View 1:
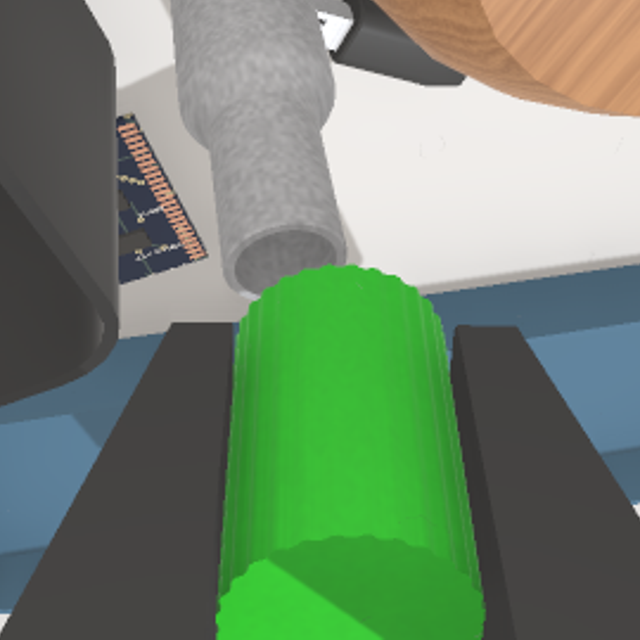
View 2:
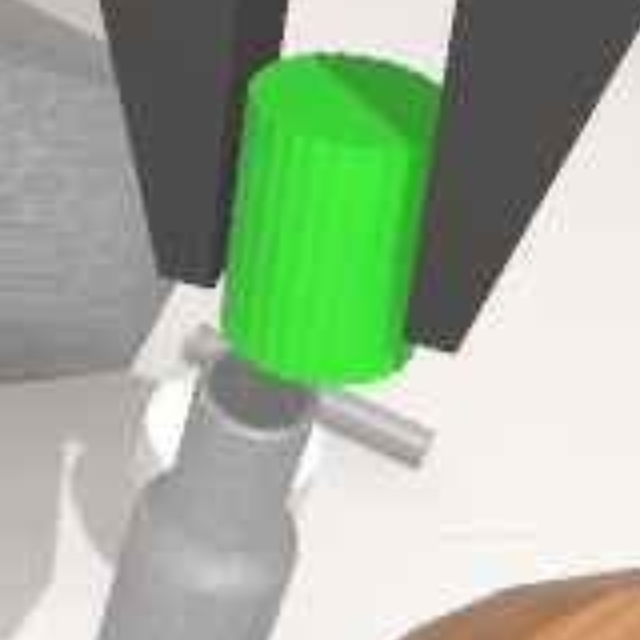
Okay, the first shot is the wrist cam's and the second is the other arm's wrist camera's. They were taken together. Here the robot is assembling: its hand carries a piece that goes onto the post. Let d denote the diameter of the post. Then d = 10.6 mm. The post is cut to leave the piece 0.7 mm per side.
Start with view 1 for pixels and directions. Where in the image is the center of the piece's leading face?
(340, 345)
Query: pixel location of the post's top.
(285, 264)
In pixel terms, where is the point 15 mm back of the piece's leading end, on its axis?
(346, 523)
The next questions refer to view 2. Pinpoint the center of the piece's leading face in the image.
(317, 330)
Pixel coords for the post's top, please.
(259, 389)
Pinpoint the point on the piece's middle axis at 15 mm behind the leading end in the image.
(341, 172)
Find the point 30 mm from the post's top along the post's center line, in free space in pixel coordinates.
(340, 128)
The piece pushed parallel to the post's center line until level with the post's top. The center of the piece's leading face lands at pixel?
(295, 398)
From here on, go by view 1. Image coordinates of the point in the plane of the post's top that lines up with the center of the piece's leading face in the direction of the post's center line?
(322, 255)
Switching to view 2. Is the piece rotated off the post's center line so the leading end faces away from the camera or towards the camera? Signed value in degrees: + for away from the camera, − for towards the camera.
-11.2
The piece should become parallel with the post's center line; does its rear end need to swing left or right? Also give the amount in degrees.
7.9° right
